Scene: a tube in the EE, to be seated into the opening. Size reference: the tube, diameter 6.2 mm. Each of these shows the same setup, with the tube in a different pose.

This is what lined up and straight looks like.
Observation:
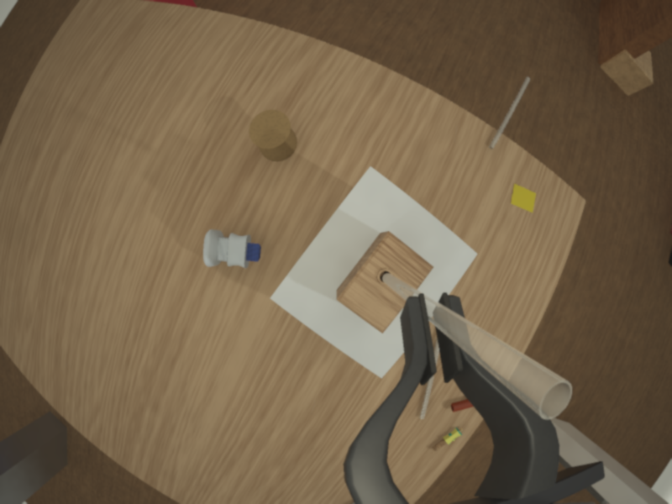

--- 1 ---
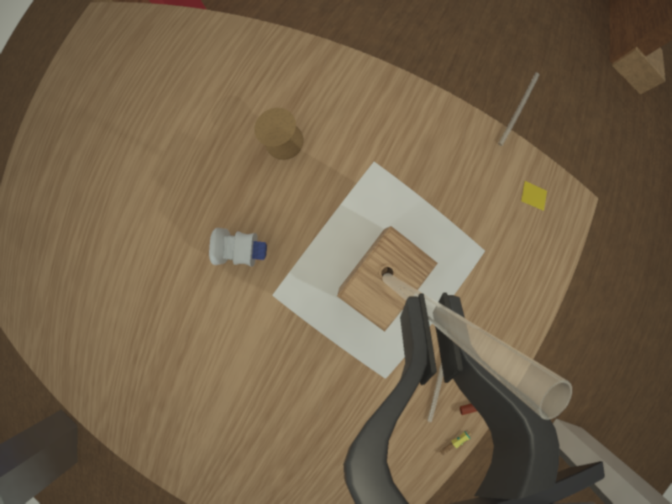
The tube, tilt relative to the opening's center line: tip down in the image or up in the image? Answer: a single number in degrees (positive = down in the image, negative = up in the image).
0

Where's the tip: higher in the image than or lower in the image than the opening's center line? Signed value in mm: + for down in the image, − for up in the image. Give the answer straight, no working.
3.0

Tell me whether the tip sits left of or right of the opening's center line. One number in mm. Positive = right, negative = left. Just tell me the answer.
-0.1
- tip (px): (387, 278)

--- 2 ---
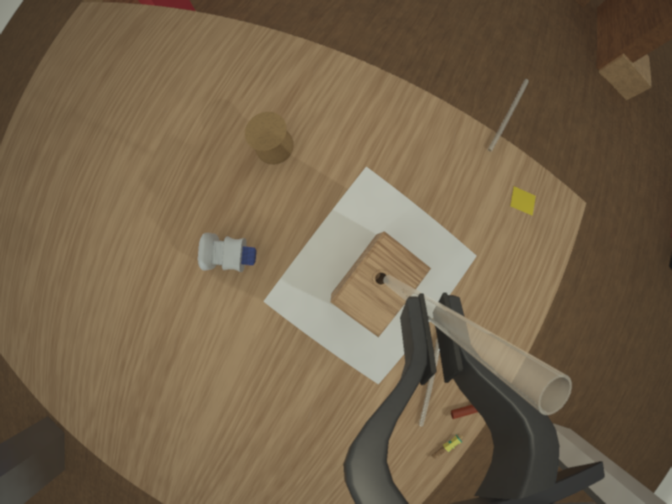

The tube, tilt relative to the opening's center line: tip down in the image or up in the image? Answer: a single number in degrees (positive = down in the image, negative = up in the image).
-1

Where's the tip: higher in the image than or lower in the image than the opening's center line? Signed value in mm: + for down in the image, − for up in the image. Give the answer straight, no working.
0.9

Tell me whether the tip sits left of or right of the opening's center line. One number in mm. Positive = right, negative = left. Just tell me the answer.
4.2
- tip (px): (388, 280)

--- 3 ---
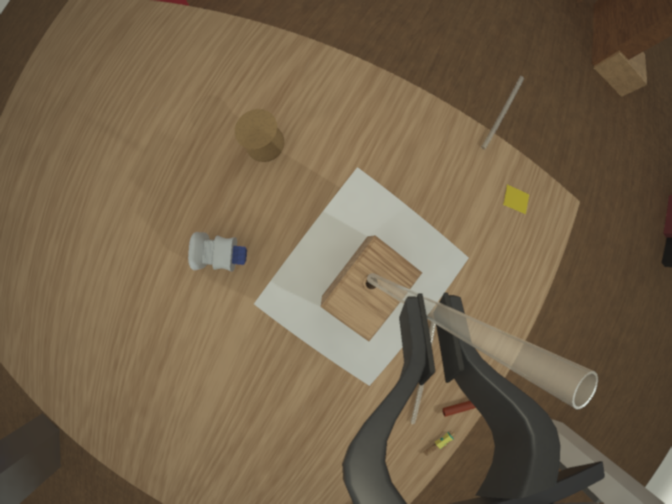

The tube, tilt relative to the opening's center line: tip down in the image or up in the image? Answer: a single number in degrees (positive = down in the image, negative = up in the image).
0

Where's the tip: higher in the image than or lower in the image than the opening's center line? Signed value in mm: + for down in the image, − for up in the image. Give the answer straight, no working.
-3.0

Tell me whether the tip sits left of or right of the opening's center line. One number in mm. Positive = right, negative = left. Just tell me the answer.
0.2
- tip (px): (372, 278)
